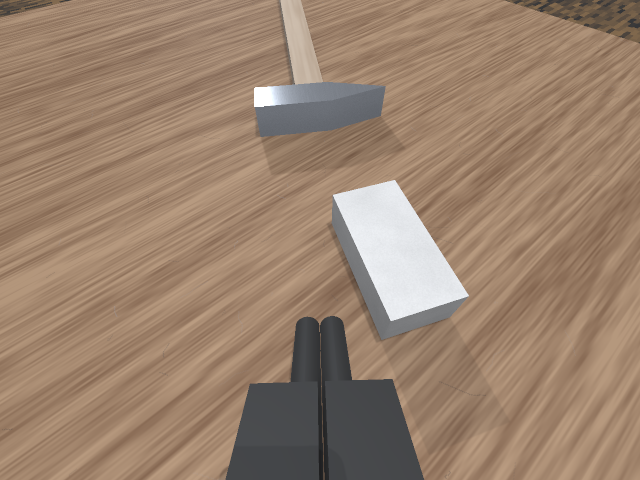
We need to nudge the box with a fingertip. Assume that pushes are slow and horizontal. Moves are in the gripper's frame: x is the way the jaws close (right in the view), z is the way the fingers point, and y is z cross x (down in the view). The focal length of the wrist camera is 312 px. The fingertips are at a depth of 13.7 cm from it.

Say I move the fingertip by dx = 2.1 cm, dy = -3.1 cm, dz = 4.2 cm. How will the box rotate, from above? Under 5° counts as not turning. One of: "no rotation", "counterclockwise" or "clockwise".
clockwise

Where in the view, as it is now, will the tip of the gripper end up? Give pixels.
[357, 237]

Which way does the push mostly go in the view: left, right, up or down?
up

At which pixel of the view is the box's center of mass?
[388, 253]
